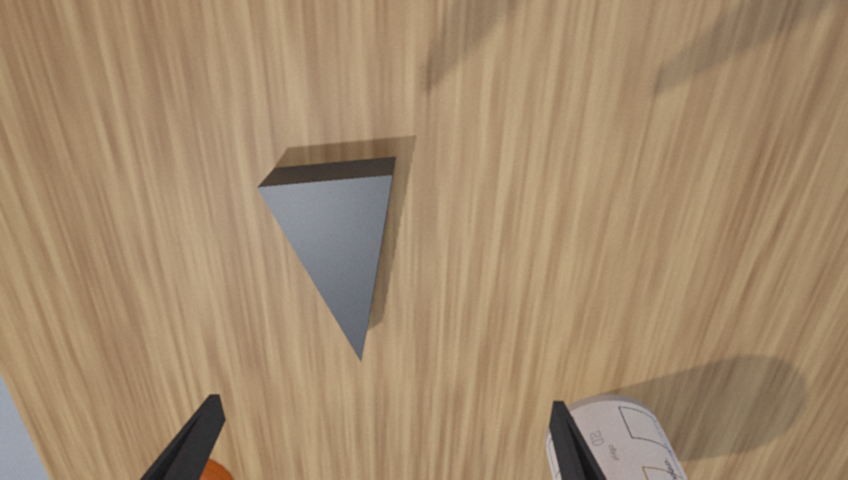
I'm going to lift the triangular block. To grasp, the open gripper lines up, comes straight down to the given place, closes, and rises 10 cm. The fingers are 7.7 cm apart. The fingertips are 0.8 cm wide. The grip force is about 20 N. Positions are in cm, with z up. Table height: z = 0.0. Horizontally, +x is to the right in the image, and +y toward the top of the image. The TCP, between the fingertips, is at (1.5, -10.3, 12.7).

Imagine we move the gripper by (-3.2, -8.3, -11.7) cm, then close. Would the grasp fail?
Yes
